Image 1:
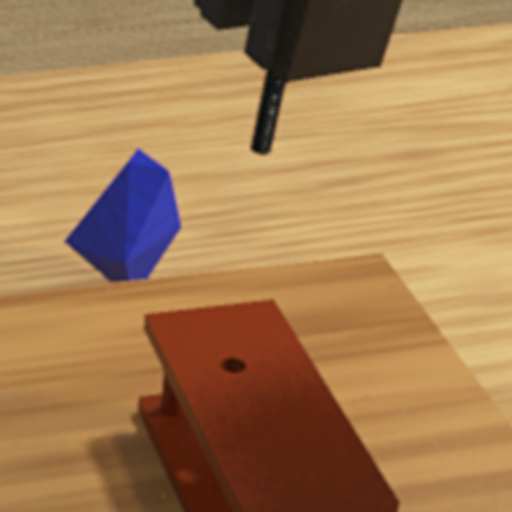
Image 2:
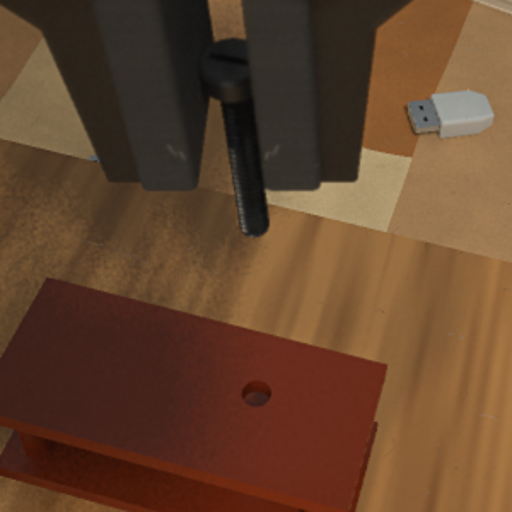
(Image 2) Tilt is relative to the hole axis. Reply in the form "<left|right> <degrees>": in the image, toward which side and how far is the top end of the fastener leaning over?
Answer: left 5
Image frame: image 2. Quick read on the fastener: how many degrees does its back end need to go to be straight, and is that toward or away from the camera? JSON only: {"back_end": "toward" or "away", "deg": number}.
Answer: {"back_end": "away", "deg": 3}
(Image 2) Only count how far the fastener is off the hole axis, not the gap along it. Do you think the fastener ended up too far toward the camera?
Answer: Yes
